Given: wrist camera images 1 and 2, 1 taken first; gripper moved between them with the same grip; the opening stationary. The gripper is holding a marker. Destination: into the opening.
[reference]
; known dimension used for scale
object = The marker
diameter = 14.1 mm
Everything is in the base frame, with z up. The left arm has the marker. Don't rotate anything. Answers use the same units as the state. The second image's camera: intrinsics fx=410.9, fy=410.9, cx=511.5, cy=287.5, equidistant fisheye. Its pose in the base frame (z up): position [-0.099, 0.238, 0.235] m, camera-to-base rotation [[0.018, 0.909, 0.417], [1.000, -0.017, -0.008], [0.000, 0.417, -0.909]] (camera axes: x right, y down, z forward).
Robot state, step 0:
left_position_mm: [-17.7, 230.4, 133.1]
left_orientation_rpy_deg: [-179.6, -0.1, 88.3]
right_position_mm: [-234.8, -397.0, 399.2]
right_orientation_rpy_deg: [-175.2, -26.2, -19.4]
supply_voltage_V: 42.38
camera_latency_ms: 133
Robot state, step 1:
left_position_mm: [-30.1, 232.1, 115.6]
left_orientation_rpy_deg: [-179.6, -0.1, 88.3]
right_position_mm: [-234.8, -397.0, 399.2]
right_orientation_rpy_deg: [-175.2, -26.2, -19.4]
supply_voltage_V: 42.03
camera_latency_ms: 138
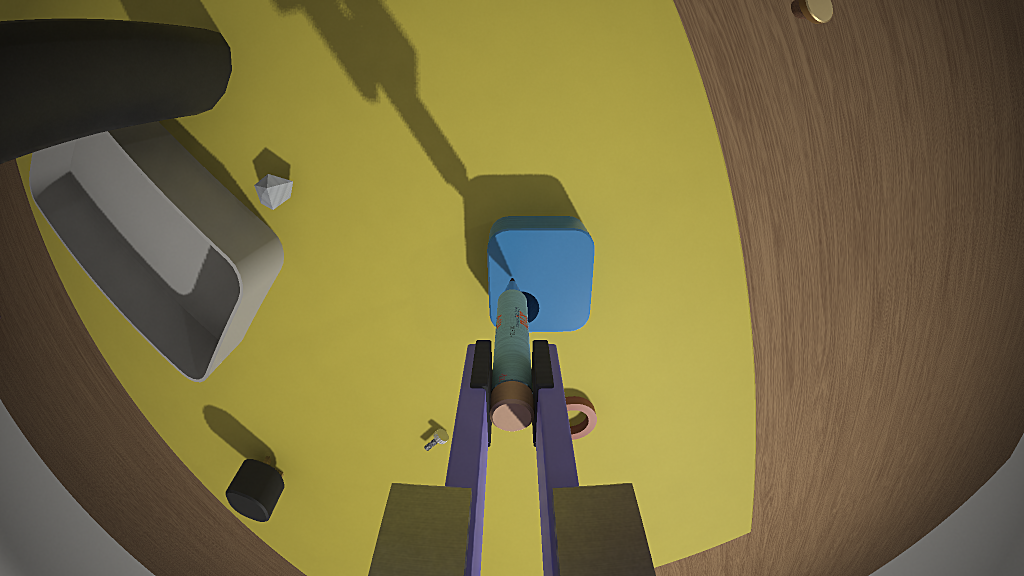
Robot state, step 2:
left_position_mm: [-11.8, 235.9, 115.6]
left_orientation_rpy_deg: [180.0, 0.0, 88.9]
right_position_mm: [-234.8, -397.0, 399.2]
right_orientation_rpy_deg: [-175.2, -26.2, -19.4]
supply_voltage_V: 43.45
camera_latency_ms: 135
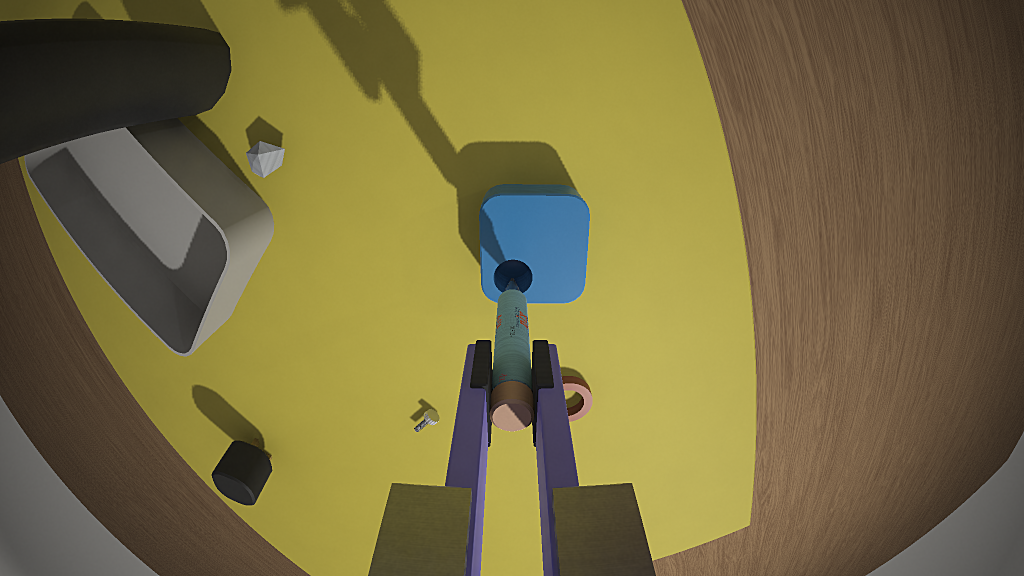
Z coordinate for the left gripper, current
115.6
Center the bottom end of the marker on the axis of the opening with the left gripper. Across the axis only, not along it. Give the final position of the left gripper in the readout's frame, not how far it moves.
[-11.8, 236.3, 115.6]
